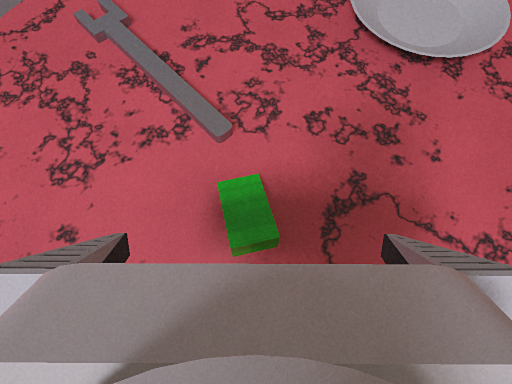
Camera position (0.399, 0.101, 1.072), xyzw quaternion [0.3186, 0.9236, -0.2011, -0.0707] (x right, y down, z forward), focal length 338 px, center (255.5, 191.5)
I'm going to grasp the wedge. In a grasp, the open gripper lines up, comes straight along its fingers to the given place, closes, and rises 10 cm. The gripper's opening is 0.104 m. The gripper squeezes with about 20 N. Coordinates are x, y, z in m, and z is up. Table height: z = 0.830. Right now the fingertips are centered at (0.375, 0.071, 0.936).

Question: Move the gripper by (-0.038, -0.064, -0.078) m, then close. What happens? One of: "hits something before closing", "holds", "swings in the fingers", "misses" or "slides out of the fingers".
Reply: misses
